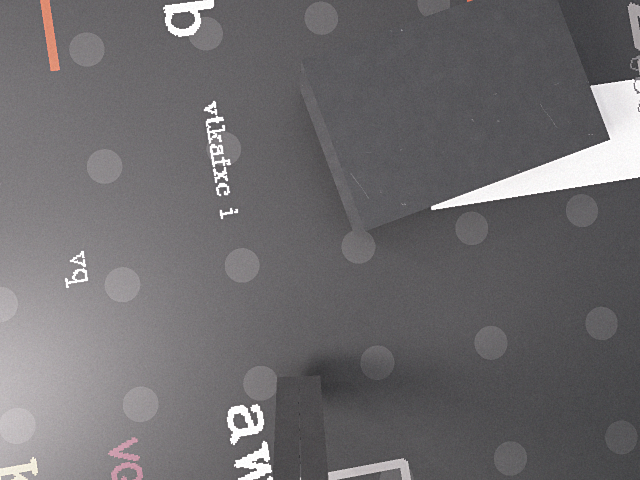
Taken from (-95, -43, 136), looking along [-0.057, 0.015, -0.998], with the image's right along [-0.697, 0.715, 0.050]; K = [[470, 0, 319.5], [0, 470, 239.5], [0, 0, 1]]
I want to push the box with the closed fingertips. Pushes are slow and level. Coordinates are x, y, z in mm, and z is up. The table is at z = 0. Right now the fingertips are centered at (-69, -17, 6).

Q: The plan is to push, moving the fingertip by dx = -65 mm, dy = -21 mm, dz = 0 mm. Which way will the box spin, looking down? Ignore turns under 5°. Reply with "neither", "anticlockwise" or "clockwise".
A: clockwise
